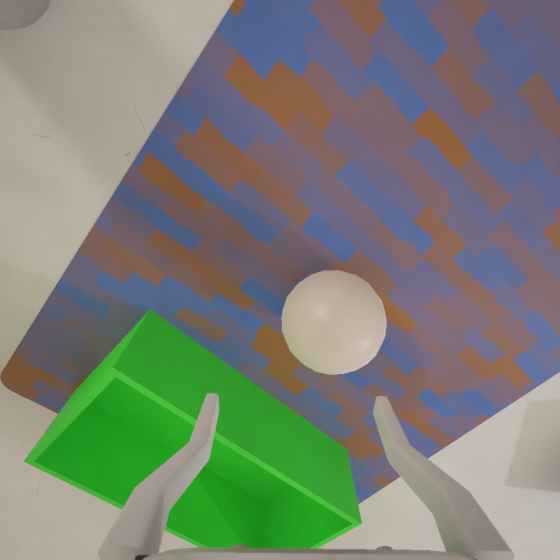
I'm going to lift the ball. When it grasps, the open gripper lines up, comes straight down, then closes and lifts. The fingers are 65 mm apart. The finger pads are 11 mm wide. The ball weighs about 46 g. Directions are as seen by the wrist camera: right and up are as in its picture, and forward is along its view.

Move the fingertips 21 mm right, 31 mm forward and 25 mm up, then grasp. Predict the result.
It's held firmly, and lifts cleanly.

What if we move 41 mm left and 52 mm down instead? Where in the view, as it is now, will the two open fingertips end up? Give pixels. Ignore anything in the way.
[120, 528] and [276, 530]
